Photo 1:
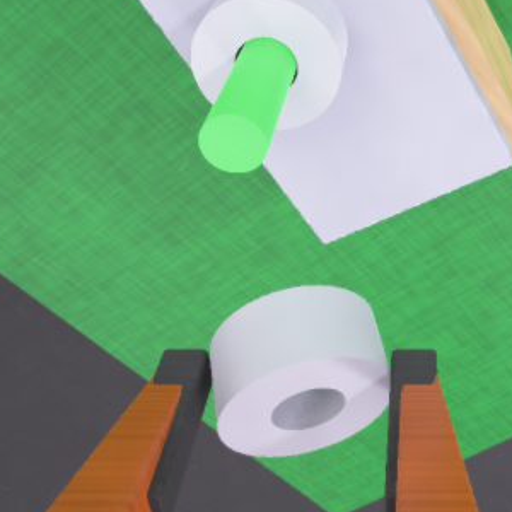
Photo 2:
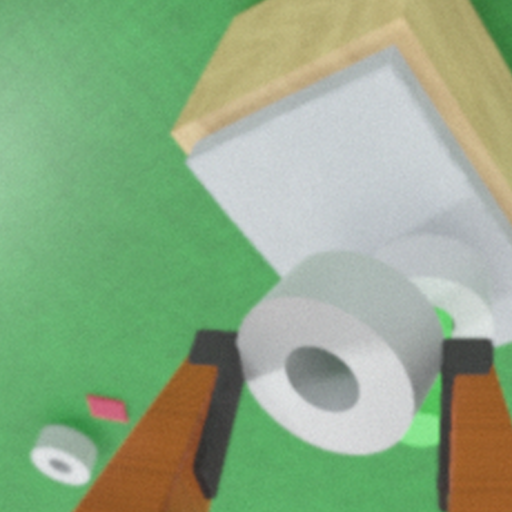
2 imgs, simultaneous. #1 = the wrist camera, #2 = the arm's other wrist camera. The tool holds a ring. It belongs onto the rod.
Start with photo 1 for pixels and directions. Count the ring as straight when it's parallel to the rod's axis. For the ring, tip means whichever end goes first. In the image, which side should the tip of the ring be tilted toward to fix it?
Right
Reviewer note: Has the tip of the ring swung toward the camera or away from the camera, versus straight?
The tip has swung 5° toward the camera.
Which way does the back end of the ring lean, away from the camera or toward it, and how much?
Away from the camera, 5 degrees.
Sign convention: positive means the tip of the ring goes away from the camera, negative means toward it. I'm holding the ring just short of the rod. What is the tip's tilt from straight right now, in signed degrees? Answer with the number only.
-5
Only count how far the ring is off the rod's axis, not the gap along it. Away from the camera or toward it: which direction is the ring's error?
Away from the camera.
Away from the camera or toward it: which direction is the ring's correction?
Toward the camera.
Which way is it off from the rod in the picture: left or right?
Right
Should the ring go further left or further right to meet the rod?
left
